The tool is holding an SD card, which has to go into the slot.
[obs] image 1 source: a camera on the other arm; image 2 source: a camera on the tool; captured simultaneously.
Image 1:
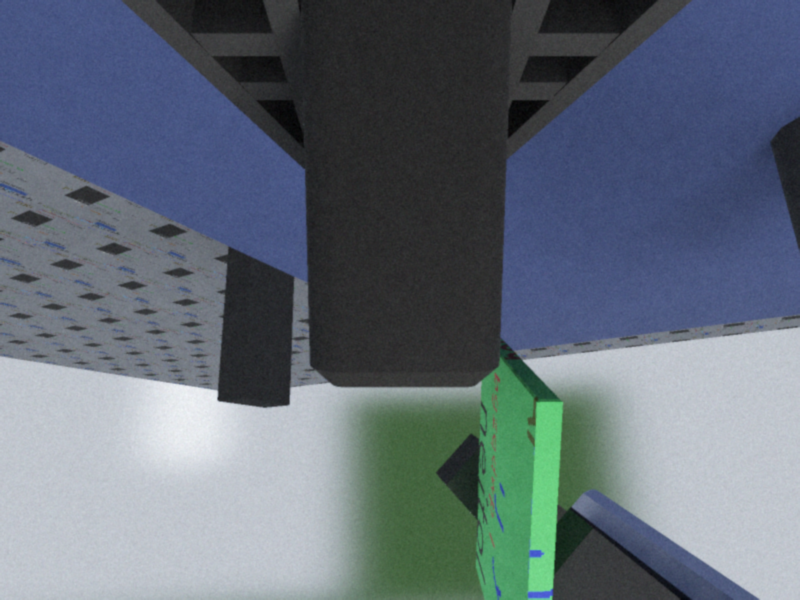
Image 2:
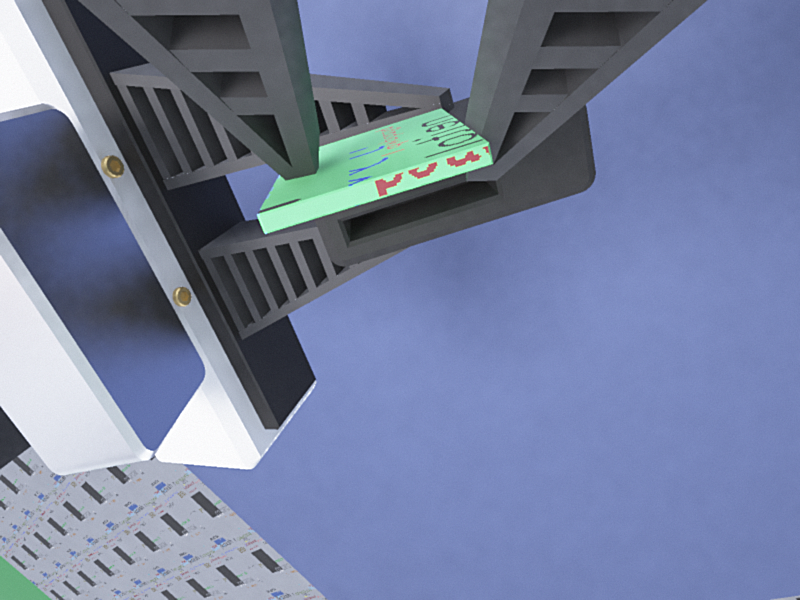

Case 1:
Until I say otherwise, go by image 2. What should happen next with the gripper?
Move the SD card 8.6 mm right and 11.1 mm down in the image. Then guide it straight in.

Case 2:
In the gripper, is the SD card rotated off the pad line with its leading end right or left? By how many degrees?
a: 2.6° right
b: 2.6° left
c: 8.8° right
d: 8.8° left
b

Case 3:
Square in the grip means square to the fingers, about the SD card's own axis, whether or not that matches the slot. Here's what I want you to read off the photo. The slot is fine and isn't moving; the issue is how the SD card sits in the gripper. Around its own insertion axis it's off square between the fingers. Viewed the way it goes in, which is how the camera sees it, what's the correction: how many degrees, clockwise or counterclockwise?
16.0 degrees clockwise

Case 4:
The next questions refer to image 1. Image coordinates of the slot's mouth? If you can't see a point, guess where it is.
[385, 343]

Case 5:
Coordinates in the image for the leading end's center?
[514, 360]

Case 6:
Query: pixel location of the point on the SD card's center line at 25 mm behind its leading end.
[505, 580]

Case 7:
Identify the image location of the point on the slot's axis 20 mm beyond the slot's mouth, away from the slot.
[385, 509]

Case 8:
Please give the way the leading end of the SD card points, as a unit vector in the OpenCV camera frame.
[0.00, -0.99, -0.16]

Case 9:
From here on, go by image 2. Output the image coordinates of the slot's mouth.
[421, 208]

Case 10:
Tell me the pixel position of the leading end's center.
[366, 139]

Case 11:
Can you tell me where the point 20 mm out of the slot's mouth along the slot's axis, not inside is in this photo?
[438, 250]

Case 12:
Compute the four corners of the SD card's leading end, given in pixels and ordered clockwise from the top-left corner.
[289, 156], [441, 108], [444, 122], [294, 169]

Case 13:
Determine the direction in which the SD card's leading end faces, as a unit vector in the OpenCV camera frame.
[-0.06, -0.43, 0.90]

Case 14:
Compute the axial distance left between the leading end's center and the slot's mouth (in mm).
0.6 mm

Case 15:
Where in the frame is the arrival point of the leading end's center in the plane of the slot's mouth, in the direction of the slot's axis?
[366, 138]

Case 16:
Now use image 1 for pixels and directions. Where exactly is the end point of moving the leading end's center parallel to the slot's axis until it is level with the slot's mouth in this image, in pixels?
[514, 354]

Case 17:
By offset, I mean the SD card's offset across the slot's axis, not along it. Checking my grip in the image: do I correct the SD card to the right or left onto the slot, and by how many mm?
Left, 13.7 mm

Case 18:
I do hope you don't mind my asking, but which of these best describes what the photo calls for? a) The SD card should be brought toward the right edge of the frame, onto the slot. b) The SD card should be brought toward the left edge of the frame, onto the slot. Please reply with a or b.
b
